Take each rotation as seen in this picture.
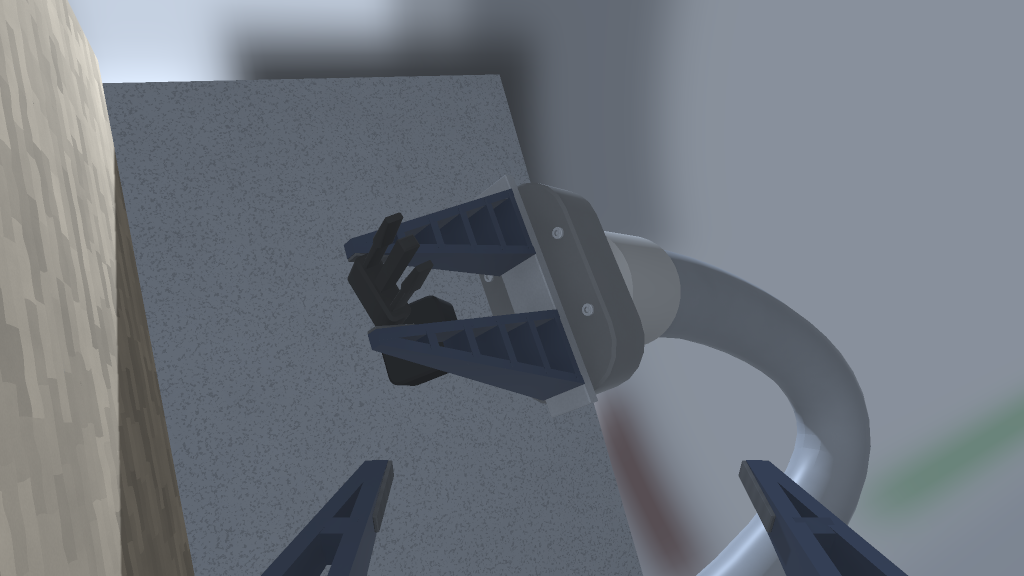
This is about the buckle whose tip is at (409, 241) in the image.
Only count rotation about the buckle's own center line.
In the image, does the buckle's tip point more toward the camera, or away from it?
toward
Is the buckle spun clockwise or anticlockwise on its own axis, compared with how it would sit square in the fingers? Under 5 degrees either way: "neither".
anticlockwise
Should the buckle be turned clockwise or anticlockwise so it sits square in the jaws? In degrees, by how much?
clockwise, 16 degrees
